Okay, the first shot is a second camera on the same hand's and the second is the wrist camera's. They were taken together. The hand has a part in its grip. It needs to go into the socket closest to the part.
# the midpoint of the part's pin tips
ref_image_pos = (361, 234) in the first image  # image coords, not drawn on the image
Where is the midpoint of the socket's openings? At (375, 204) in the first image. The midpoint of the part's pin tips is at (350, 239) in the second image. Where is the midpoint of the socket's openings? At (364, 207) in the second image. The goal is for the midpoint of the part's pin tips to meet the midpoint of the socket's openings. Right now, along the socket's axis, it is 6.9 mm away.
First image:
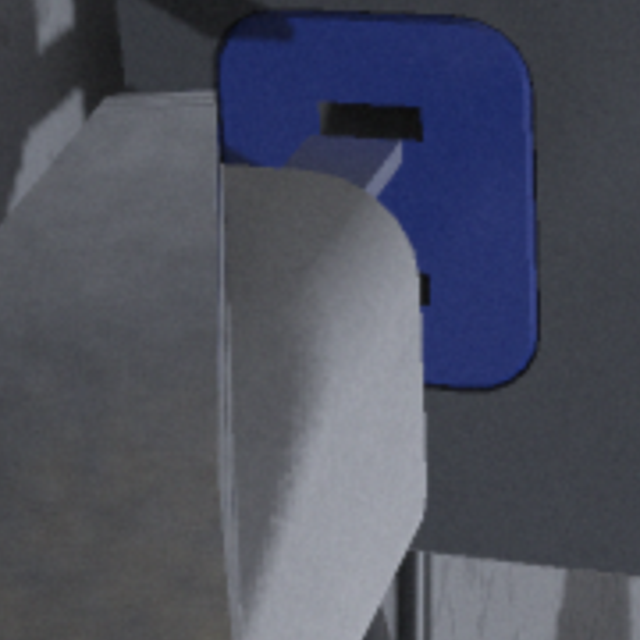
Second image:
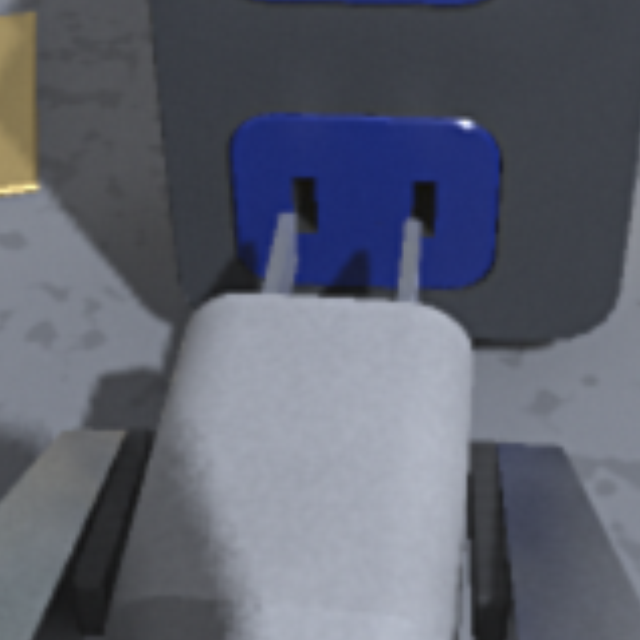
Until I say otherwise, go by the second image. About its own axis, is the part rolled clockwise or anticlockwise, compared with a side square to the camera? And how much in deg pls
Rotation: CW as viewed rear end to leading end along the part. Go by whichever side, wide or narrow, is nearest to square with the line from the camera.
Anticlockwise, 8 degrees
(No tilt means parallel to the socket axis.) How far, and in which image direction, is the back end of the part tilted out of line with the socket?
2° to the left
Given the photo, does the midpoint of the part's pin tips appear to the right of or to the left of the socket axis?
Left
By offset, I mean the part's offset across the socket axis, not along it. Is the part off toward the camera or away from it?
toward
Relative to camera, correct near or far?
Far
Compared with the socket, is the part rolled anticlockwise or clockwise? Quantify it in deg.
0 degrees
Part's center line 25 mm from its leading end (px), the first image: (237, 406)
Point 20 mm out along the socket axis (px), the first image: (290, 335)
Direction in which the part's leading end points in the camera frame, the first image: [0.32, -0.34, 0.89]
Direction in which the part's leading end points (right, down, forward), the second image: [0.09, -0.62, 0.78]
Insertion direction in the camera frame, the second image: [0.06, -0.61, 0.79]
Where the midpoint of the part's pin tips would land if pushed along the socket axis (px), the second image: (355, 199)
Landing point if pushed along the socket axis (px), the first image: (387, 193)
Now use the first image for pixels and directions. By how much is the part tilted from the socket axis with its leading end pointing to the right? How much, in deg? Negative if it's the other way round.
1
